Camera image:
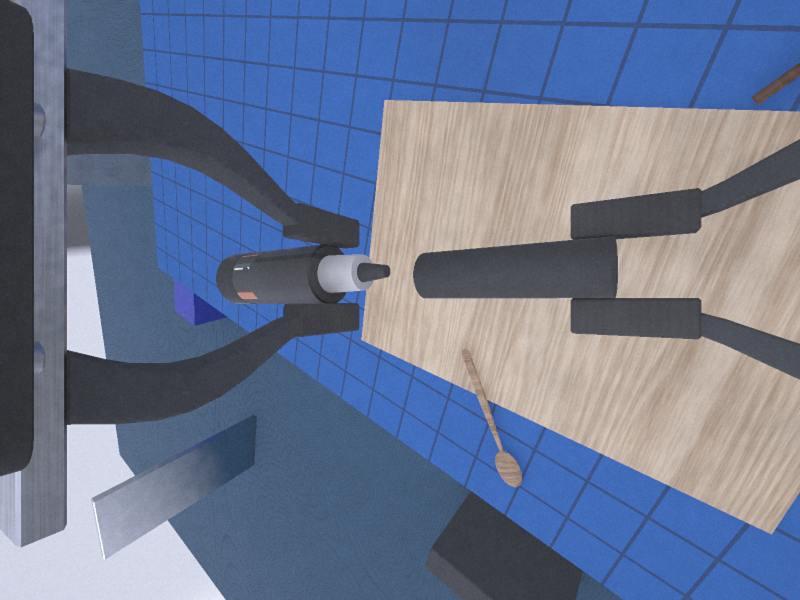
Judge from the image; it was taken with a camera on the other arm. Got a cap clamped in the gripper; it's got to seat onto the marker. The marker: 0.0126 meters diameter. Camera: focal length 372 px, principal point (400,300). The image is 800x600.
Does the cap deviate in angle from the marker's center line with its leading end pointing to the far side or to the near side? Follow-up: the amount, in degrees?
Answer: far side, 1°
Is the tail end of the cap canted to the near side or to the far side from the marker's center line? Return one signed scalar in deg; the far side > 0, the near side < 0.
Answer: -1
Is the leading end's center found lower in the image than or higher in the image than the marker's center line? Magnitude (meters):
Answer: lower, 0.002 m
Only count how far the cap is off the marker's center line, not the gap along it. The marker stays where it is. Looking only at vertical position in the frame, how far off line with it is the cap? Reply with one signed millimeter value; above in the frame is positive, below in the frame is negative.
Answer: -2 mm
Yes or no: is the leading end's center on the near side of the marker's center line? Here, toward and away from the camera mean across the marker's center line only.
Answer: no
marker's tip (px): (387,271)
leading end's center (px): (425,275)
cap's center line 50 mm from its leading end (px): (583,268)
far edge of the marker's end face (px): (390,271)
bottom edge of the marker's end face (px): (387,277)
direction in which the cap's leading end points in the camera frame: [-0.82, 0.00, 0.58]
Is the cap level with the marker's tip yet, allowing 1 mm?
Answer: yes
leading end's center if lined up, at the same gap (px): (388,271)
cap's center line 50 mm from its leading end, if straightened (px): (583,269)
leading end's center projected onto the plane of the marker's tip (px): (423,275)
